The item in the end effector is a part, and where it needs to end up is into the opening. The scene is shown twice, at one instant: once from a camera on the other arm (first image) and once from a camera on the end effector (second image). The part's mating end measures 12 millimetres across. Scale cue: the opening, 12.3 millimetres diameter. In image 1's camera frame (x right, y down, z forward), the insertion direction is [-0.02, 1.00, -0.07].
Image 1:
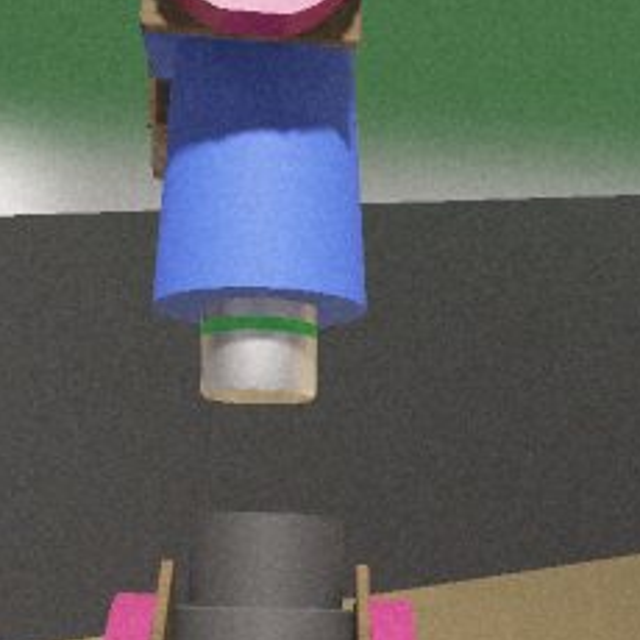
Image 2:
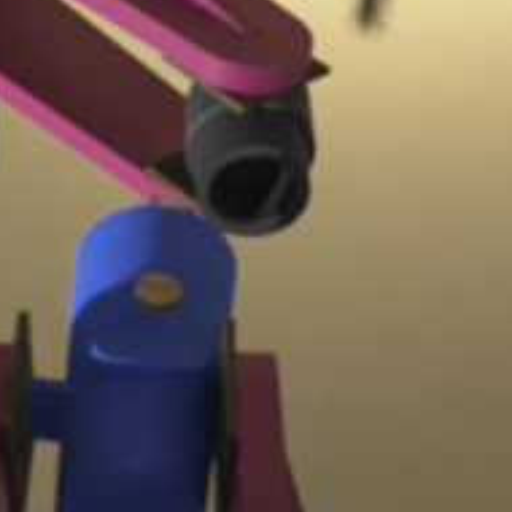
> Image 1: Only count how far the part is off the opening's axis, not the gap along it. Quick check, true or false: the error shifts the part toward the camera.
True

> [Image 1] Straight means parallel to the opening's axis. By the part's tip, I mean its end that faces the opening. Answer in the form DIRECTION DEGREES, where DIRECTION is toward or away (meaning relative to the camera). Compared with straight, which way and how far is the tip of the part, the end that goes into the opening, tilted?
away 2

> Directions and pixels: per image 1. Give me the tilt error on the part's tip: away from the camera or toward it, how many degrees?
Away from the camera, 2°

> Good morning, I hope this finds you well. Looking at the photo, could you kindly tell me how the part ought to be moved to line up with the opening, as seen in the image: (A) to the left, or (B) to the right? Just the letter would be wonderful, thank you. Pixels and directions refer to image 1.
B

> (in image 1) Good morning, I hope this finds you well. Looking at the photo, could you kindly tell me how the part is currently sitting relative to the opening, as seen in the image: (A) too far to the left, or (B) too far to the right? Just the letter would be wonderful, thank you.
A
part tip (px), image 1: (258, 397)
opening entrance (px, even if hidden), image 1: (267, 518)
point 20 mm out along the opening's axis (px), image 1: (272, 345)
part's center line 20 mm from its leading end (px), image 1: (261, 205)
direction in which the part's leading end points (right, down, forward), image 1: [-0.01, 1.00, -0.03]
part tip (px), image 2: (160, 227)
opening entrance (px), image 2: (252, 193)
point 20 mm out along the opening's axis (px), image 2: (257, 282)
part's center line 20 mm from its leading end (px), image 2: (150, 324)
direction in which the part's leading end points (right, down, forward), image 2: [0.07, -0.67, 0.74]
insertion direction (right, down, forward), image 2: [0.03, -0.68, 0.73]
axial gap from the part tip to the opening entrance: 11.6 mm
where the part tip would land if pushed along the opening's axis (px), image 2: (162, 177)
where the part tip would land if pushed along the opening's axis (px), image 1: (255, 508)
